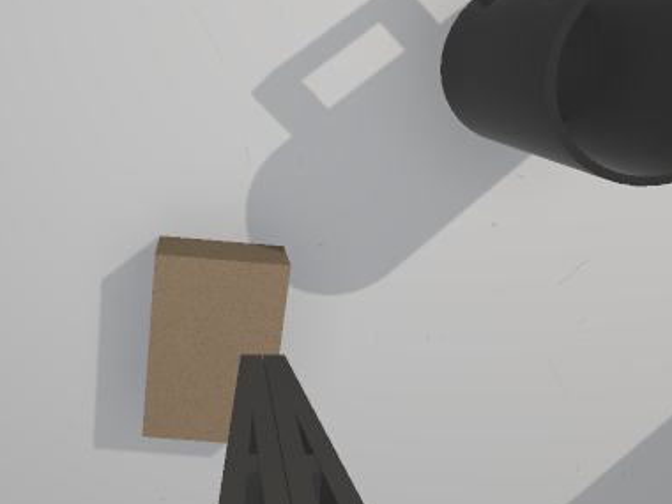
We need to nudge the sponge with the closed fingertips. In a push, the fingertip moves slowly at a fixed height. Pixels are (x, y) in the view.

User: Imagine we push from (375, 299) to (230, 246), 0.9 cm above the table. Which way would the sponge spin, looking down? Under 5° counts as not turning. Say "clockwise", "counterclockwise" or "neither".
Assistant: counterclockwise
